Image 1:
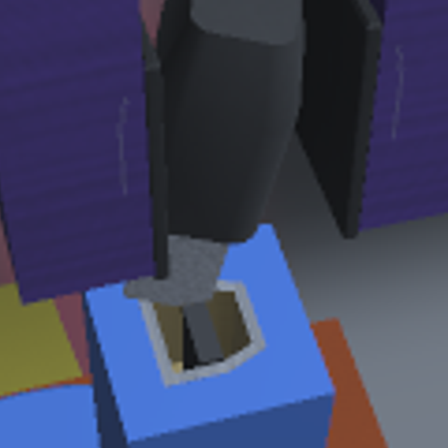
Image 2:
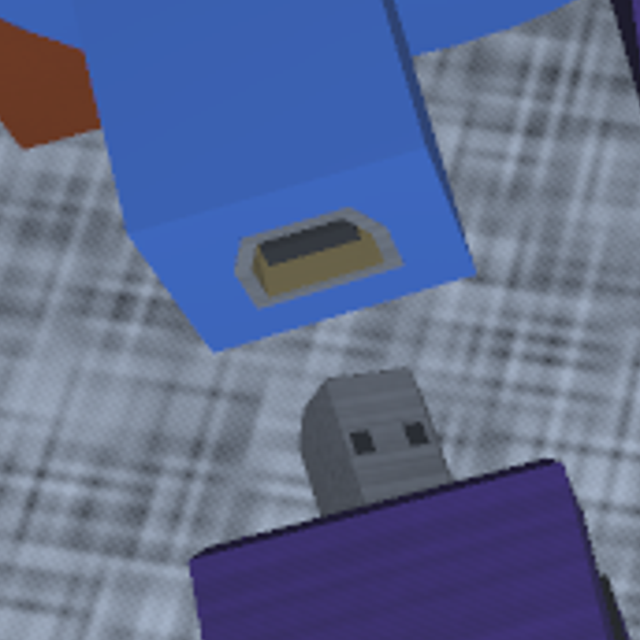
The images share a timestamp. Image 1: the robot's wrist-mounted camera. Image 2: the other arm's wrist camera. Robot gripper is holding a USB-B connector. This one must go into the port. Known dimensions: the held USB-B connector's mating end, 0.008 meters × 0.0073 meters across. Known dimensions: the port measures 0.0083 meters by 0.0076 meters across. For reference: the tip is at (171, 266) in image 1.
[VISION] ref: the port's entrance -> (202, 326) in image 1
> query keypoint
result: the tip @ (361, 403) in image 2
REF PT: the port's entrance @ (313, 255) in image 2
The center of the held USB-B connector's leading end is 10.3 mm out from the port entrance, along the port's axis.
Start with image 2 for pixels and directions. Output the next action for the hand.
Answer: Tilt the USB-B connector's back end 2.8 degrees to the left and 9.3 degrees away from the viewer, pivoting on its tip. Roll it 20.8 degrees anticlockwise, as seen from its back end. Shift the USB-B connector 2.8 mm toward the viewer. Then guide it straight in.
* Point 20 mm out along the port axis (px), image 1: (204, 185)
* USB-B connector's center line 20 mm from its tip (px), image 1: (214, 111)
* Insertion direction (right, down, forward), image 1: [-0.01, 0.47, 0.88]
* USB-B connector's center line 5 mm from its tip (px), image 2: (380, 462)
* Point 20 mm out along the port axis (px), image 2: (384, 517)
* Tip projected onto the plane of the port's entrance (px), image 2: (325, 273)
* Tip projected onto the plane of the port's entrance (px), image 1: (172, 334)
